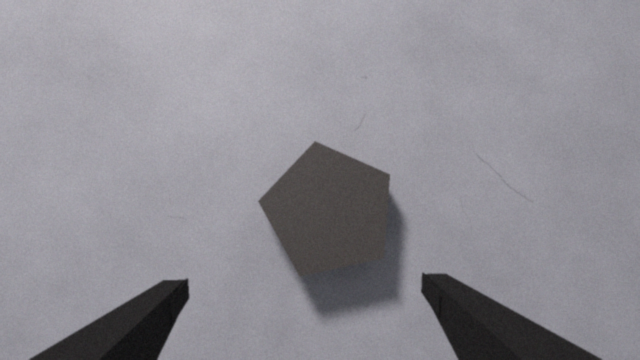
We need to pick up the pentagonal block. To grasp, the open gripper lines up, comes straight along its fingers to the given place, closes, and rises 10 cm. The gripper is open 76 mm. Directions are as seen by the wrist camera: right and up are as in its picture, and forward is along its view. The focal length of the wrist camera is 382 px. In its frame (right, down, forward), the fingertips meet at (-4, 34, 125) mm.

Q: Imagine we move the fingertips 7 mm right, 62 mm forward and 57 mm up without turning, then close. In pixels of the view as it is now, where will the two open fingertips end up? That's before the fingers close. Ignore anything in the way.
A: (247, 133) and (402, 132)

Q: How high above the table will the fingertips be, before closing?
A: 15 mm

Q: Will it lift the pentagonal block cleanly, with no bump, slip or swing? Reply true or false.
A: false

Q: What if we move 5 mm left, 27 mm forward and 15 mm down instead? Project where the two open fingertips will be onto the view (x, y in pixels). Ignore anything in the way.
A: (199, 307) and (391, 302)

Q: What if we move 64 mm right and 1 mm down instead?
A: (387, 292) and (614, 286)
